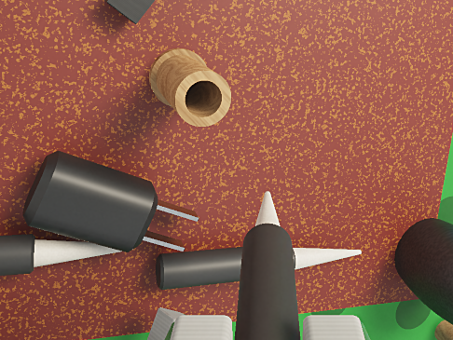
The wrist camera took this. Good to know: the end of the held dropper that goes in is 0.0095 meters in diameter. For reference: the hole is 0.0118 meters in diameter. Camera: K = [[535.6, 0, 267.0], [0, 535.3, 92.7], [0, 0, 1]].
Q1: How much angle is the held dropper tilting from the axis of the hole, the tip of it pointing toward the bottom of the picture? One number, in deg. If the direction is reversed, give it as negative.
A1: 0
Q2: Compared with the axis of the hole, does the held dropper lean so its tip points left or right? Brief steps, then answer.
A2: Tip at (267, 193)
50 mm back along its center line: (267, 275)
If it were straight, that would be at (337, 267)
The difference has a component of 65.9 px left
At about 3.72 px/mm, that's 65.9 / 3.72 = 17.7 mm
Its tail end leans asin(17.7 / 50) = 21° that way, so its tip points right
Final answer: right
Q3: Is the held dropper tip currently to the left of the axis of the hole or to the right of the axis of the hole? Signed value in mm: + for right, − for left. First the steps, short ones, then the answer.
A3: Tip at (267, 193), hole at (203, 98)
Gap along the axis ≈ 0.5 mm
Pushed straight in, it lands at (266, 193)
Its miss has a component of 62.3 px right
Scale that way ≈ 2.95 px/mm
Offset = 62.3 / 2.95 = 21.1 mm
Final answer: 21.1
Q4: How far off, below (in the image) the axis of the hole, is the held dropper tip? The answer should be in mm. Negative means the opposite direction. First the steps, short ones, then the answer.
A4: Tip at (267, 193), hole at (203, 98)
Gap along the axis ≈ 0.5 mm
Pushed straight in, it lands at (266, 193)
Its miss has a component of 101.6 px toward the bottom of the picture
Scale that way ≈ 2.92 px/mm
Offset = 101.6 / 2.92 = 34.8 mm
Final answer: 34.8
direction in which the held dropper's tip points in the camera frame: [0.00, -0.22, 0.98]
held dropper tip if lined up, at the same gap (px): (204, 99)
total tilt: 21°
